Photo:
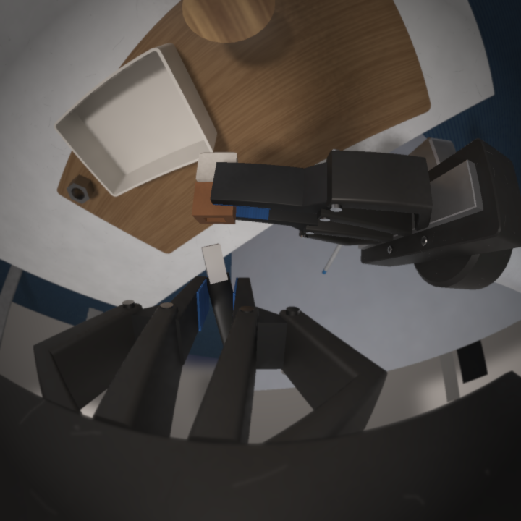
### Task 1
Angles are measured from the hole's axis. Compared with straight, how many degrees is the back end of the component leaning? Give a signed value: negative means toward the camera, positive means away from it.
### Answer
+13°

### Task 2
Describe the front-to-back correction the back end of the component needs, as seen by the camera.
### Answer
Leaning toward the camera

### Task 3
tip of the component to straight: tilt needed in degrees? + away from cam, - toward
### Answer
+13°

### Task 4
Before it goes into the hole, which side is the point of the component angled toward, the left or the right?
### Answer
It's angled toward the left.

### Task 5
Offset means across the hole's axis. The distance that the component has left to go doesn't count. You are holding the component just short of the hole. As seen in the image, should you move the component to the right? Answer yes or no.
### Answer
Yes

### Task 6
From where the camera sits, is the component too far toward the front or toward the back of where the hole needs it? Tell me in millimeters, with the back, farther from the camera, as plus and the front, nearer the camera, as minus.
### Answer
+7.0 mm
